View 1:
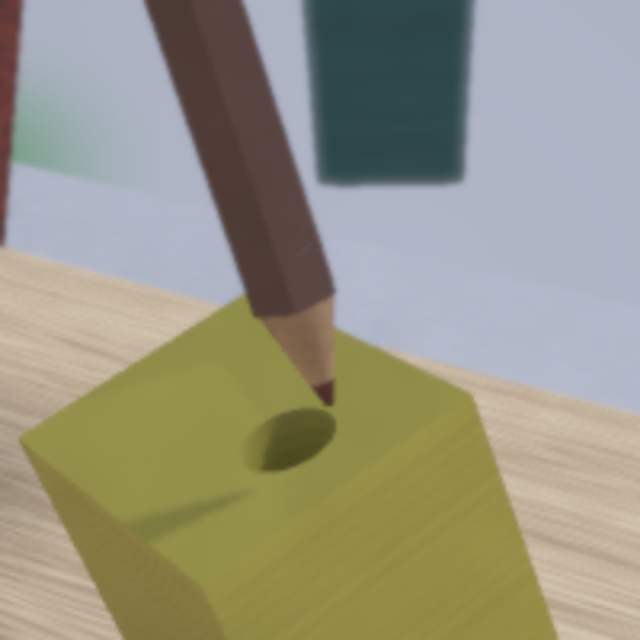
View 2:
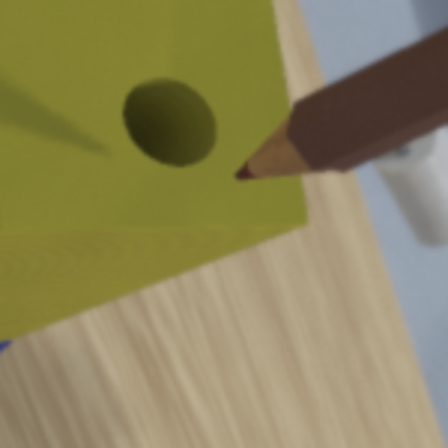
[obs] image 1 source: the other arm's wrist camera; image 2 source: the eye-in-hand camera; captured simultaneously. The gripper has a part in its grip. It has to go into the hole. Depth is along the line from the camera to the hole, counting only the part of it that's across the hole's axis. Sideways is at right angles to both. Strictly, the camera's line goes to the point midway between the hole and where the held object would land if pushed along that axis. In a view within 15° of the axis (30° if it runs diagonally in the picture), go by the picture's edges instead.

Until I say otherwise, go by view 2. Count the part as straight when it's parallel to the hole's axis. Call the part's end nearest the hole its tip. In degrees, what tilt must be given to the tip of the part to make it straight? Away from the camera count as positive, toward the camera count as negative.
+7°

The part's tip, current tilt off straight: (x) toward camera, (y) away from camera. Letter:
x

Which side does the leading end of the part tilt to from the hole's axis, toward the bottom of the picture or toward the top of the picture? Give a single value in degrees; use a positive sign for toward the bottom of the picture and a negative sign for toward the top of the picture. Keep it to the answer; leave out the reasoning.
2
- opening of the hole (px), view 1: (287, 439)
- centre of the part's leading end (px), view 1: (329, 404)
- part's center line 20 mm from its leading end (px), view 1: (261, 200)
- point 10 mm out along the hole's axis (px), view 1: (250, 353)
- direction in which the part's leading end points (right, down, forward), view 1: [0.28, 0.88, 0.39]
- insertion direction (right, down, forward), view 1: [0.31, 0.82, 0.49]
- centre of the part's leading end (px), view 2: (238, 176)
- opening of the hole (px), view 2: (171, 121)
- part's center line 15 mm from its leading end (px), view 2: (353, 121)
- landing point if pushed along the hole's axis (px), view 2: (202, 191)
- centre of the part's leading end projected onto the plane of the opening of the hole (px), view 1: (349, 452)

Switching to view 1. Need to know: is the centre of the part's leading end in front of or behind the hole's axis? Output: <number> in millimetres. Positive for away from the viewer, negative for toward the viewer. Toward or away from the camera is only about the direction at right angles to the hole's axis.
-6
